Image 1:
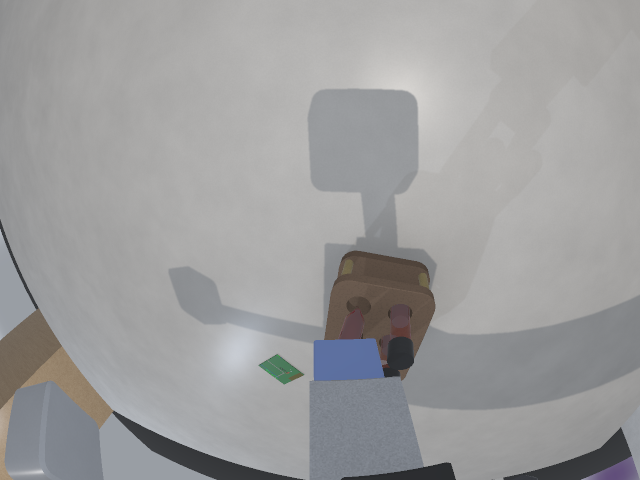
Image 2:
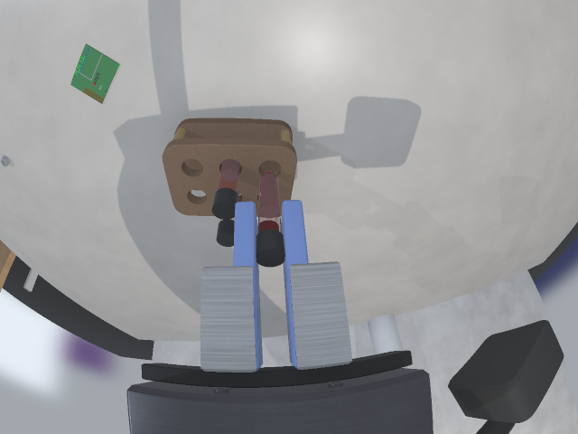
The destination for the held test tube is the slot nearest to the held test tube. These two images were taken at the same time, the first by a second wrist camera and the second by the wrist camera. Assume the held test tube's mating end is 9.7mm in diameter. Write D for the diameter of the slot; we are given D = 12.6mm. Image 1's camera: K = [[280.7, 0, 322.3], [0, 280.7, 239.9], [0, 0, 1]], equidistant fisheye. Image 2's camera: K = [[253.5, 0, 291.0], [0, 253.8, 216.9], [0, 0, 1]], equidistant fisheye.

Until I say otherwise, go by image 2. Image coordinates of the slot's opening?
(269, 169)

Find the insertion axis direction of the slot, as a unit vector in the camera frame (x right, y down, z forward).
[-0.09, -0.74, 0.67]

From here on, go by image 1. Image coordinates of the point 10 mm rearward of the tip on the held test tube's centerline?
(354, 322)

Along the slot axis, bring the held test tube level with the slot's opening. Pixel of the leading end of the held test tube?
(358, 307)

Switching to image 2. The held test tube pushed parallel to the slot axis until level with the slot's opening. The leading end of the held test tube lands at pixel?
(268, 169)

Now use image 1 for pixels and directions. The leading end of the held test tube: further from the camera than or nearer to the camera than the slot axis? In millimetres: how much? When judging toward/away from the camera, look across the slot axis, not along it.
further, 0.7 mm

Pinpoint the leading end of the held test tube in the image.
(357, 309)

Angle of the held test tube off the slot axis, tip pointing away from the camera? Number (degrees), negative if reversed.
-1

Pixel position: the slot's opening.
(358, 306)

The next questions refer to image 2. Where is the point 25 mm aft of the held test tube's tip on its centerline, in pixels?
(269, 201)

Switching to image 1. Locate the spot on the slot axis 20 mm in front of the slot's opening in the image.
(353, 332)

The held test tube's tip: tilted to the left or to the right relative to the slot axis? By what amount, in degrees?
right, 4 degrees

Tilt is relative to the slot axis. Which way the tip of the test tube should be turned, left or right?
It should be turned to the left.

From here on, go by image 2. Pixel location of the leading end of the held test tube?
(268, 171)

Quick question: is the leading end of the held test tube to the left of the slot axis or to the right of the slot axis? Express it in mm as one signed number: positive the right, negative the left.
-0.7
